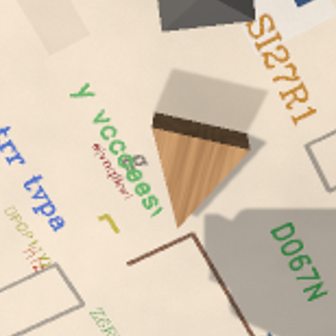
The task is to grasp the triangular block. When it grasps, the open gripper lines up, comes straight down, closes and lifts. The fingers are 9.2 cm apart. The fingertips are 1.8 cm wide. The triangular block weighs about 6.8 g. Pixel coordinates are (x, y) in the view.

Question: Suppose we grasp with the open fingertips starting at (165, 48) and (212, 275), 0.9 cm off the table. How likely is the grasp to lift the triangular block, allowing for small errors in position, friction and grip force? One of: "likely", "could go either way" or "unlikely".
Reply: could go either way
